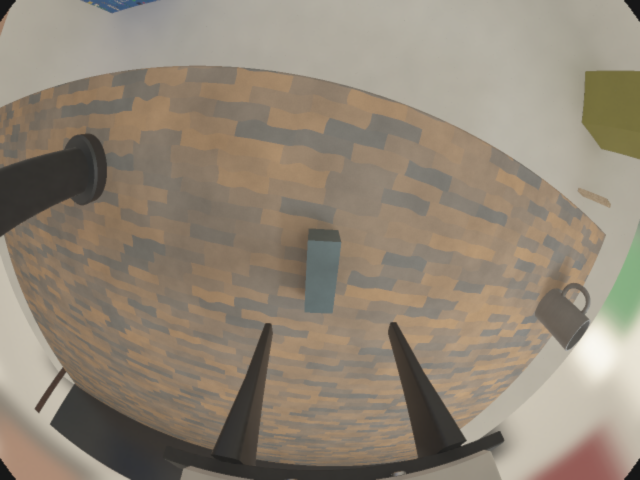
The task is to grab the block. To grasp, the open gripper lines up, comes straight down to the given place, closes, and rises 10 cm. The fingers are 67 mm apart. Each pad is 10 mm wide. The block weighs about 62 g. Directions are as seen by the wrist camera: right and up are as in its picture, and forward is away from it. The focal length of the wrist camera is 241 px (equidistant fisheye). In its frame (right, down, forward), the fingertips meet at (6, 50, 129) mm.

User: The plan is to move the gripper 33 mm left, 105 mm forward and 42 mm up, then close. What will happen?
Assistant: A finger hits the block on the way in.
